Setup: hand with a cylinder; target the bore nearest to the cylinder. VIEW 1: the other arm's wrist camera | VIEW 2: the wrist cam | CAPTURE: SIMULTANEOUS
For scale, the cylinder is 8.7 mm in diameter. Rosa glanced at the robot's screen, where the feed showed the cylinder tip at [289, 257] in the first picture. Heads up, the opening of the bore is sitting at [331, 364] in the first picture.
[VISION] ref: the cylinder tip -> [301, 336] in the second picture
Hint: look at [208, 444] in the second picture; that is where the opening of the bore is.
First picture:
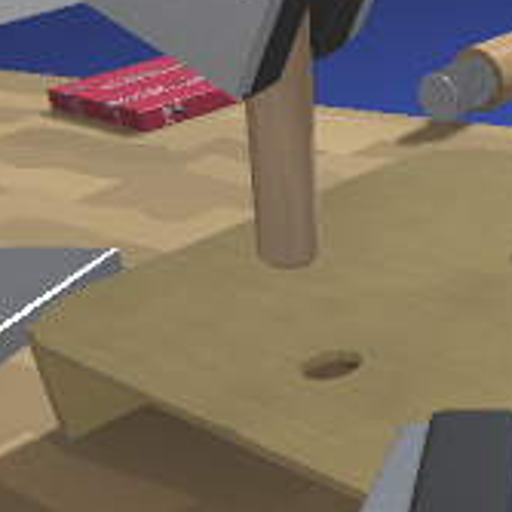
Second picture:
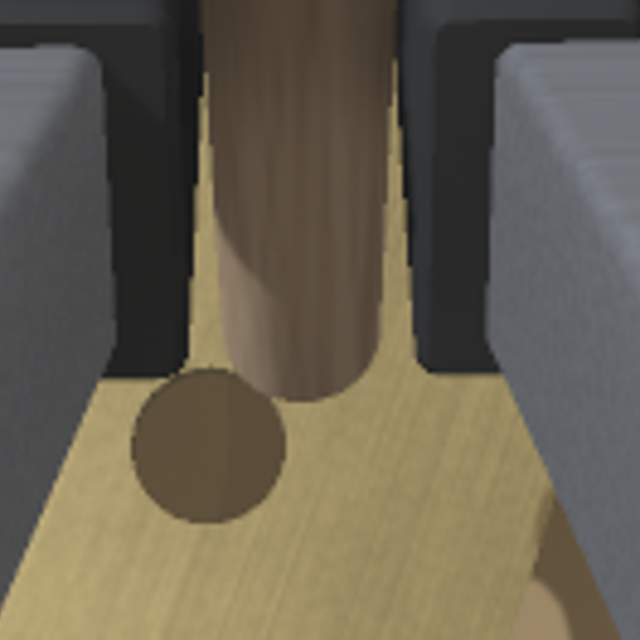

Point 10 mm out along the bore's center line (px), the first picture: [317, 305]
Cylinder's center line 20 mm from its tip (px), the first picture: [280, 120]
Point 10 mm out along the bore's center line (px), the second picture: [200, 408]
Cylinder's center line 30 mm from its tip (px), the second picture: [298, 48]
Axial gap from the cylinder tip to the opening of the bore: 20.3 mm
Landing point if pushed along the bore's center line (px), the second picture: [305, 418]
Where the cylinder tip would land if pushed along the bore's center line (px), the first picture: [319, 384]
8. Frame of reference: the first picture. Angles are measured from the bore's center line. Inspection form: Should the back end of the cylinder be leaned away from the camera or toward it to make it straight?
The back end should be leaned 7° away from the camera.
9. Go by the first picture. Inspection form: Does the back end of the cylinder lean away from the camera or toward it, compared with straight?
The back end leans 7° toward the camera.
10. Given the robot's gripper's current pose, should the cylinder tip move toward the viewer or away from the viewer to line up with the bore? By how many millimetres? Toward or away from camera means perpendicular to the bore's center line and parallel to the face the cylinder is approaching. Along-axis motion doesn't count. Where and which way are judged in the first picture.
Away, 5.8 mm
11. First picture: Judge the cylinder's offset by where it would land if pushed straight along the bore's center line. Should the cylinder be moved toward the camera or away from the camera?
away from the camera
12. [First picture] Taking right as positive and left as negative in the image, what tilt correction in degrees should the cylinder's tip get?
8°
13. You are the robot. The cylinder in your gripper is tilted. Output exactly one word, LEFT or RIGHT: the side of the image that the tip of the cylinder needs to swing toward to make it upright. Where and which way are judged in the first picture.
RIGHT
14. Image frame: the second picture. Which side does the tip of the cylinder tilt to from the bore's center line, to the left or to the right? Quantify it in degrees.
0°
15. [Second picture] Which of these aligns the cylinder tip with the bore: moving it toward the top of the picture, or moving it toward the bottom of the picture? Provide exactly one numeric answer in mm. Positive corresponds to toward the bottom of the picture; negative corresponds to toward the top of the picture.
+1.6
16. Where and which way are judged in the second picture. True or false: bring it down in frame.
True
